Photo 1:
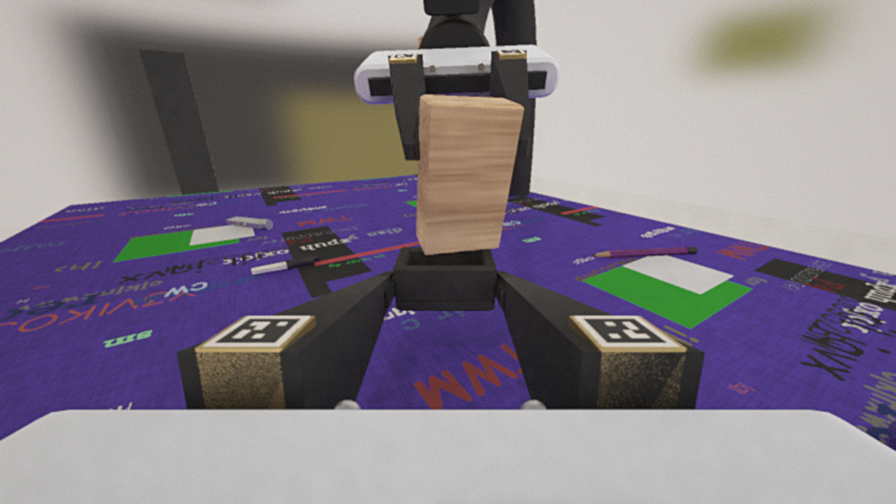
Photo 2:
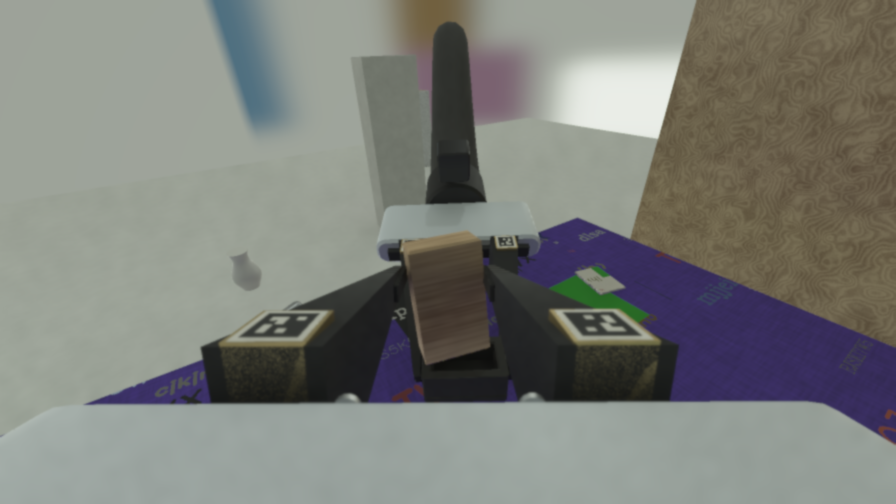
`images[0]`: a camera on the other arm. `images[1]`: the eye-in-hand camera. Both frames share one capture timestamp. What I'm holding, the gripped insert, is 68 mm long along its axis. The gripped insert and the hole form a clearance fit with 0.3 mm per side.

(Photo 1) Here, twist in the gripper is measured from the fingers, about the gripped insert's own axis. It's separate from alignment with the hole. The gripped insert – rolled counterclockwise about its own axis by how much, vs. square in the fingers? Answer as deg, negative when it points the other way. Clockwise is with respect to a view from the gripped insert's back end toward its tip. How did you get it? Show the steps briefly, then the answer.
Across its tip, its midline runs from (422, 245) to (488, 240)
Square in the fingers, that would run from (421, 240) to (491, 244)
So it's rolled about 16° counterclockwise
=> 16
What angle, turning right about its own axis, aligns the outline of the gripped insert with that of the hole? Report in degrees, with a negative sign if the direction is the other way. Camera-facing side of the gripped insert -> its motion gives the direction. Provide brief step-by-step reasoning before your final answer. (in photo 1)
Across its tip, its midline runs from (422, 245) to (488, 240)
Matched to the hole, that would run from (421, 240) to (491, 245)
So it's rolled about 17° right
=> -17
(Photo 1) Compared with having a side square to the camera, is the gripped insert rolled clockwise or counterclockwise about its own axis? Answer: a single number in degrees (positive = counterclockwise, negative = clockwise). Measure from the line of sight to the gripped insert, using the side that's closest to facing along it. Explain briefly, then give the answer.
Across its tip, its midline runs from (422, 245) to (488, 240)
Square to the camera, that would run from (422, 239) to (491, 246)
So it's rolled about 21° counterclockwise
=> 21
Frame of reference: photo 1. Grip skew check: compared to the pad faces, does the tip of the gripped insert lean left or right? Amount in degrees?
left, 6 degrees
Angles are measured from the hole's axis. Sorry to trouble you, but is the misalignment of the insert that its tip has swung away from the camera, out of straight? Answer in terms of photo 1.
Yes
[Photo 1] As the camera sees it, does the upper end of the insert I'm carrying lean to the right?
Yes
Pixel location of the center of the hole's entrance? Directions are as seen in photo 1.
(445, 257)
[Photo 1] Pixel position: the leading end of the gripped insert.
(456, 242)
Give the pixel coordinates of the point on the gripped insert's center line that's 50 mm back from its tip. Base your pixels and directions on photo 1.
(466, 144)
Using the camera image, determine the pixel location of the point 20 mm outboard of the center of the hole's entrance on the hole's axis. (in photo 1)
(445, 220)
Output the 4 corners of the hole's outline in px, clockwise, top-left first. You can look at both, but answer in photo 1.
(410, 250), (480, 250), (484, 264), (405, 264)
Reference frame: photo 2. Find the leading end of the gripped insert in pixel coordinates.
(454, 347)
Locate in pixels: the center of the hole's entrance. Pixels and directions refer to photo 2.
(464, 355)
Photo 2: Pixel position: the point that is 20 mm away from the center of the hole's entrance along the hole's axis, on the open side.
(463, 331)
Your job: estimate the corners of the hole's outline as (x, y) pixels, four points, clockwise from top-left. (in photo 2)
(432, 344), (494, 342), (498, 368), (431, 370)
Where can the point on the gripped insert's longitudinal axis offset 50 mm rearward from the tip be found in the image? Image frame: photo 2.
(444, 270)
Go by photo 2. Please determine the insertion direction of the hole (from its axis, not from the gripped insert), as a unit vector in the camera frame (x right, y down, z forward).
[0.04, 0.86, 0.51]
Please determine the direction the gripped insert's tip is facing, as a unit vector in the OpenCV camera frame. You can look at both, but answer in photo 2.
[0.11, 0.93, 0.34]
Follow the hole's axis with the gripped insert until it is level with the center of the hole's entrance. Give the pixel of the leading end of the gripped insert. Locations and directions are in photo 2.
(454, 356)
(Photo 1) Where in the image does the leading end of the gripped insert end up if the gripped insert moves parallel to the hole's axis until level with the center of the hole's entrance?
(456, 256)
